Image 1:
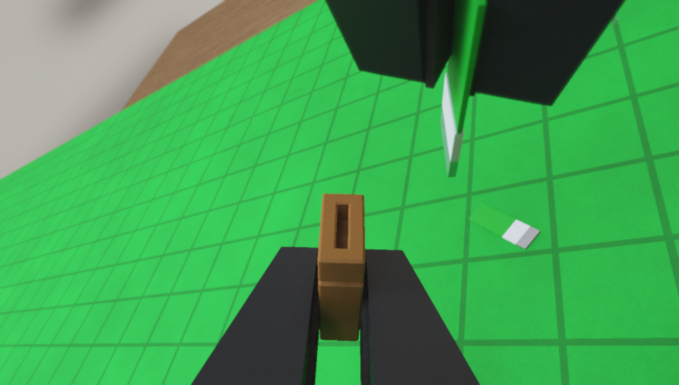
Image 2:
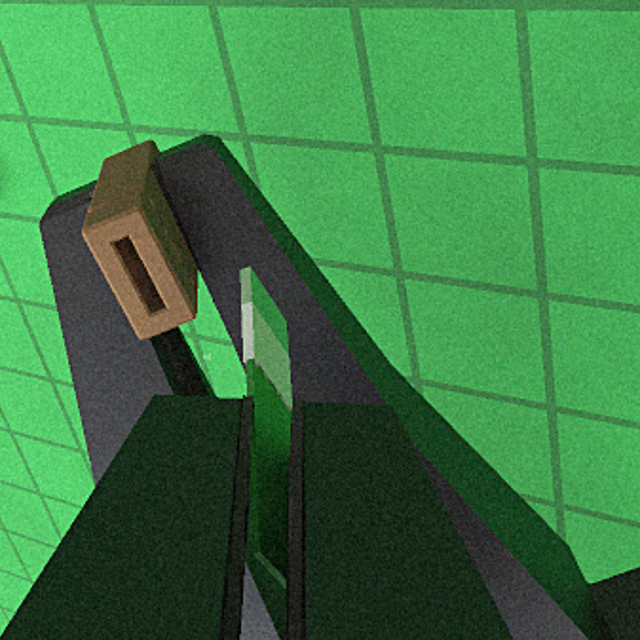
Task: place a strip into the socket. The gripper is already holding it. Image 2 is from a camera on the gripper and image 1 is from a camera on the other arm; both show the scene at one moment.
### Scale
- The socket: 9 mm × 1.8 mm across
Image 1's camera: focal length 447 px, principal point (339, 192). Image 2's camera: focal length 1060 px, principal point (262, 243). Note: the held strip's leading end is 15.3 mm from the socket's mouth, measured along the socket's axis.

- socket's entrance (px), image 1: (342, 224)
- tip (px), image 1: (447, 148)
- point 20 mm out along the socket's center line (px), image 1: (345, 113)
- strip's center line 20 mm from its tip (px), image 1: (464, 33)
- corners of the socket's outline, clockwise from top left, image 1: (337, 203), (348, 203), (347, 247), (335, 247)
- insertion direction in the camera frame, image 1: [-0.01, 0.72, 0.69]
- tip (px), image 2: (264, 296)
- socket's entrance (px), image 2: (140, 276)
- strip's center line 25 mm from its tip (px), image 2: (277, 553)
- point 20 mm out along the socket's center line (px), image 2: (124, 373)
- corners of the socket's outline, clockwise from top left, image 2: (113, 243), (128, 236), (166, 308), (151, 314)
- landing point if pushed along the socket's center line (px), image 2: (257, 230)
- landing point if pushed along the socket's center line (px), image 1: (429, 228)
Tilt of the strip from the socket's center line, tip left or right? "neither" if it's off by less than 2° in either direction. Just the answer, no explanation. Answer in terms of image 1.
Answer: right
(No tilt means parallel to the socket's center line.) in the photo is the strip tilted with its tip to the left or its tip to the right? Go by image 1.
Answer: right
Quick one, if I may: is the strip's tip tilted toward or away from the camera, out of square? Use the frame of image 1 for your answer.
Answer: Away
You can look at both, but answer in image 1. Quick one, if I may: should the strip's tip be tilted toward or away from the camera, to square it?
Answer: Toward
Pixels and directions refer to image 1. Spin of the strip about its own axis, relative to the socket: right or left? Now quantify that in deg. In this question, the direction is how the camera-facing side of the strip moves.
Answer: right, 1°
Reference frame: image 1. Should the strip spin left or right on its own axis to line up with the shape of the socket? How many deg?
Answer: left, 1°
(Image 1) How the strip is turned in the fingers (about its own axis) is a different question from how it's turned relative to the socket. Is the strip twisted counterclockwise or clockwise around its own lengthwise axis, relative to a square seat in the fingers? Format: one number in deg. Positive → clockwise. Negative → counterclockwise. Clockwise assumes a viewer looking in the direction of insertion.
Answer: -24
